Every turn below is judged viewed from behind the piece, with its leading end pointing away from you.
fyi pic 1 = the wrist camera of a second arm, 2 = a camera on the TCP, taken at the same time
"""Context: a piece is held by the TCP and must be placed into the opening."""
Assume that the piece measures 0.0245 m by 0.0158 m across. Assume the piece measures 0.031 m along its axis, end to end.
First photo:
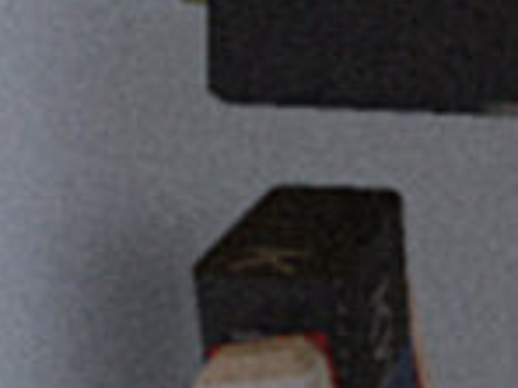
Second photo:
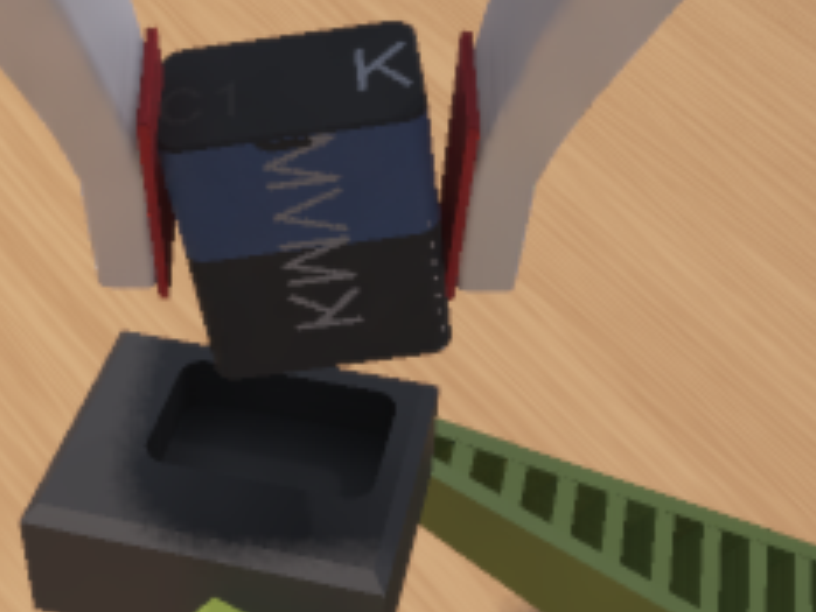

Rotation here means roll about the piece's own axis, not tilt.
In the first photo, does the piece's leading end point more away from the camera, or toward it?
Toward

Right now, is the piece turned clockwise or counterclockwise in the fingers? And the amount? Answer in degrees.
Counterclockwise, 3 degrees
